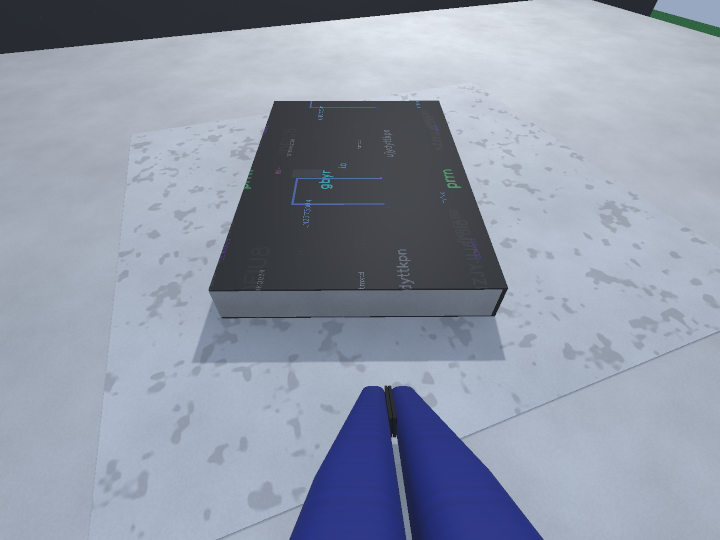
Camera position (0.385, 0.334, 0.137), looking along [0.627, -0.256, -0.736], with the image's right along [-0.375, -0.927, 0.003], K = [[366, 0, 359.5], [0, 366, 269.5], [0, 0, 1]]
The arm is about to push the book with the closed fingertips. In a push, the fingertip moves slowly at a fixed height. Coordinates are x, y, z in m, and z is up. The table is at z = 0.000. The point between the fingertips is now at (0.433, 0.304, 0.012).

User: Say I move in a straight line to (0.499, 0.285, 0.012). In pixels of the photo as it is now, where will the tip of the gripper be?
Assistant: (364, 257)

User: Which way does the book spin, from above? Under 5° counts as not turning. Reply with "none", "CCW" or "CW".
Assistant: none

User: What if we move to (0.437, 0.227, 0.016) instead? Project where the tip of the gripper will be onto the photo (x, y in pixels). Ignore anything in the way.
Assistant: (555, 312)

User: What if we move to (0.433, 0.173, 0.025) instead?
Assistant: (672, 268)

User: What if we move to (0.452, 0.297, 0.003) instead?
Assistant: (381, 356)
